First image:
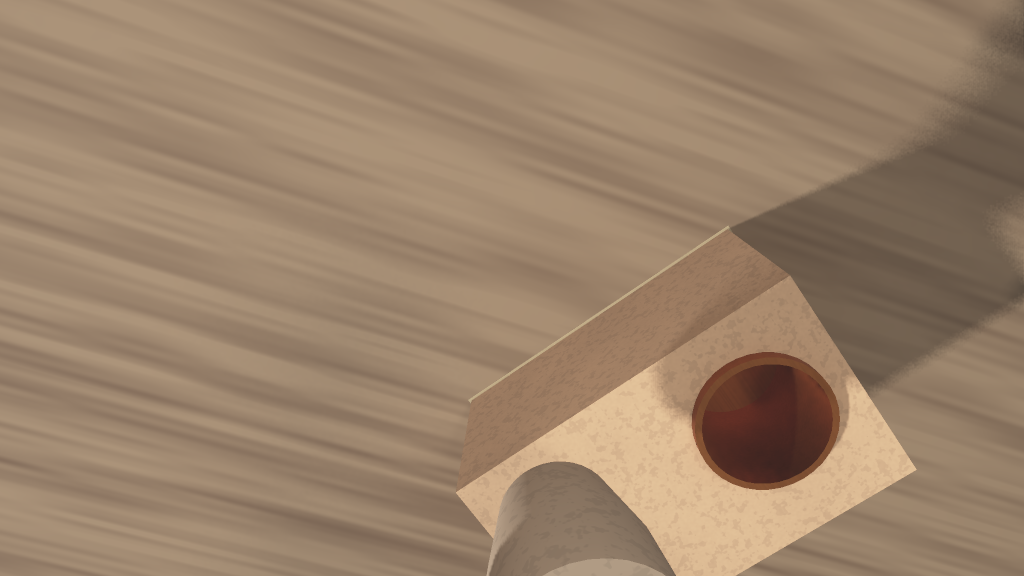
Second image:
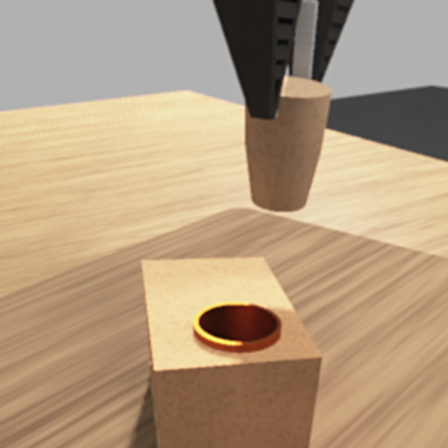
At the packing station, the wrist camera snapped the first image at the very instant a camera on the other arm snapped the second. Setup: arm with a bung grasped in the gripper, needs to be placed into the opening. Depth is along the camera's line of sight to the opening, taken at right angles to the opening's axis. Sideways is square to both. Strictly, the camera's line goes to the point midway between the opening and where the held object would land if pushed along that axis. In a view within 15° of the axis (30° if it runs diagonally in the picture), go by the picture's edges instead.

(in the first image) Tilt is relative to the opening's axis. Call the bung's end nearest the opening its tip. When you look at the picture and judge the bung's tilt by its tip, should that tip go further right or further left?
The tip should go further right.
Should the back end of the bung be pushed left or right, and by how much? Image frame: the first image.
Left, 6°
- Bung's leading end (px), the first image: (557, 516)
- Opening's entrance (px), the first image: (767, 425)
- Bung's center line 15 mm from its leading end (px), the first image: (570, 563)
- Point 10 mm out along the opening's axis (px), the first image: (782, 447)
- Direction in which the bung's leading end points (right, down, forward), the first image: [-0.08, -0.21, 0.97]
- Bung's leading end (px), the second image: (278, 200)
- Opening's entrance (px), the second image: (237, 321)
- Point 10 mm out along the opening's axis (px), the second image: (238, 294)
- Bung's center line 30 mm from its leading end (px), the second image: (286, 111)
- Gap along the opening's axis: 28.3 mm
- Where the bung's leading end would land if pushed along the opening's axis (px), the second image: (273, 273)
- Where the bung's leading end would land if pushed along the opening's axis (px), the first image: (552, 443)
